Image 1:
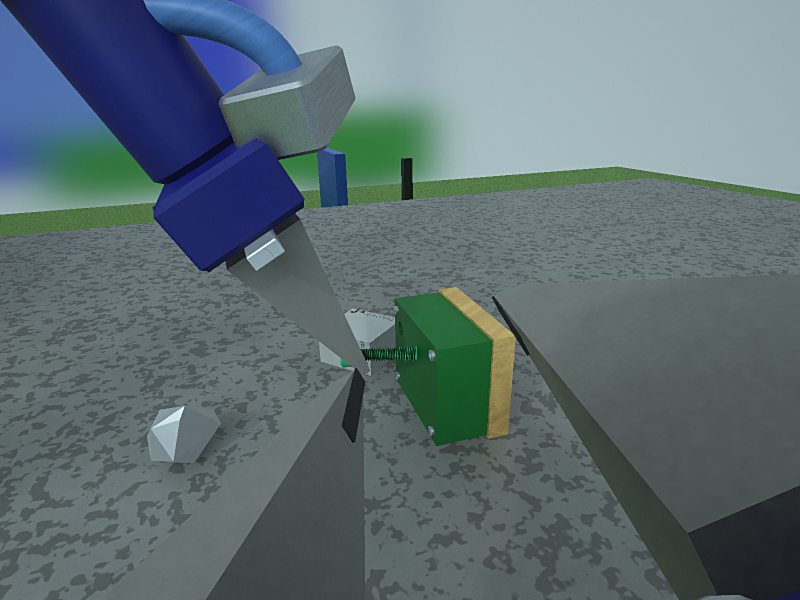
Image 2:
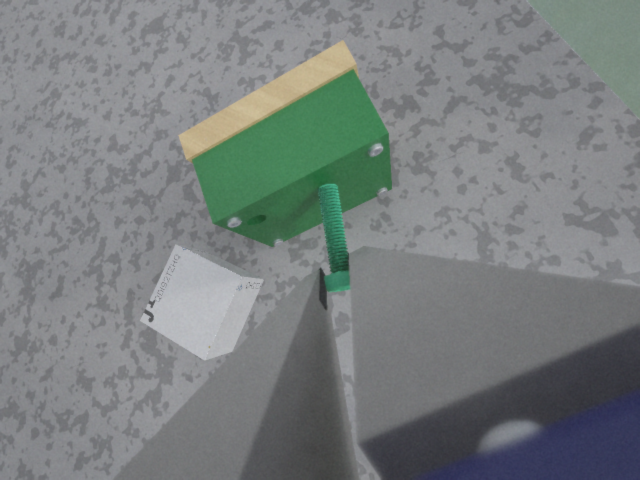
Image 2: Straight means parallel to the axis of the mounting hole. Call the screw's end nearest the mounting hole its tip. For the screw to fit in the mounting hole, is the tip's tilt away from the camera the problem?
No

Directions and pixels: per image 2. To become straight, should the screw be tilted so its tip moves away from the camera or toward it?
It should be tilted so its tip moves away from the camera.

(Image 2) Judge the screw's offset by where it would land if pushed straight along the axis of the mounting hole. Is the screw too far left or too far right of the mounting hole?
right

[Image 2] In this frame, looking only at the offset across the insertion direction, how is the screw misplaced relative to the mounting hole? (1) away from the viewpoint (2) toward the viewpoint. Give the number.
2

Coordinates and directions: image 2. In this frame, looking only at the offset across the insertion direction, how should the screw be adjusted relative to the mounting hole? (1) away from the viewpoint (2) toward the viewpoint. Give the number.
1

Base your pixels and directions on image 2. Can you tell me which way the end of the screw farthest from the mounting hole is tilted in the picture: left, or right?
Left
